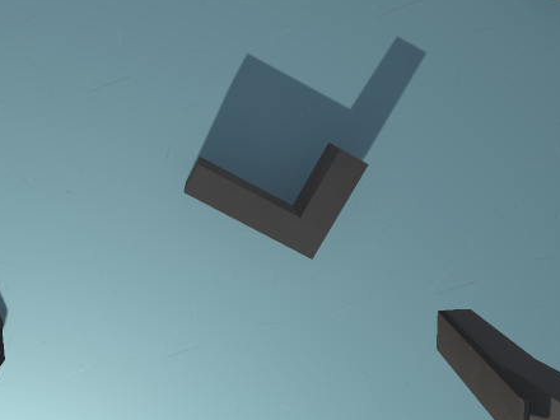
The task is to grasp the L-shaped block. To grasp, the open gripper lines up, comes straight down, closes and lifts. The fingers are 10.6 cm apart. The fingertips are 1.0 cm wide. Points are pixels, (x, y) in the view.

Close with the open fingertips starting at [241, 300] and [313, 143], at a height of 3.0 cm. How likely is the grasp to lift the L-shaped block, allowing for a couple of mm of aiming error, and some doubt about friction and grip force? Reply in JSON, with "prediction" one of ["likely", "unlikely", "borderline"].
{"prediction": "borderline"}
